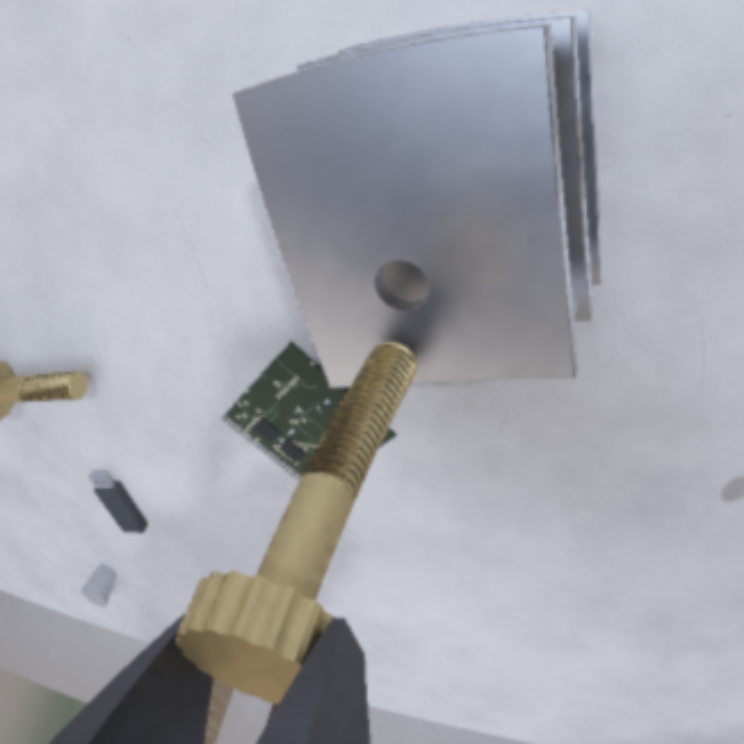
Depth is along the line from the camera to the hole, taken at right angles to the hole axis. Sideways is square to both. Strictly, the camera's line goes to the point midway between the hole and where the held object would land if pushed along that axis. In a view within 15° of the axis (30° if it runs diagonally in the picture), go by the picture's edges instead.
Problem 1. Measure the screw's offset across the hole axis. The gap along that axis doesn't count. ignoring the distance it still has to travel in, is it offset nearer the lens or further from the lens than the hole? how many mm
further from the lens, 17 mm

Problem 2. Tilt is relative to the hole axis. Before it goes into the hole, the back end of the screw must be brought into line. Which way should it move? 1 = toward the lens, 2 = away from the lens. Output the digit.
1

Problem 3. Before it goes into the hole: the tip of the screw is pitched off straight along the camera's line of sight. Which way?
Toward the lens

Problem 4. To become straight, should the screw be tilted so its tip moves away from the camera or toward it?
It should be tilted so its tip moves away from the camera.
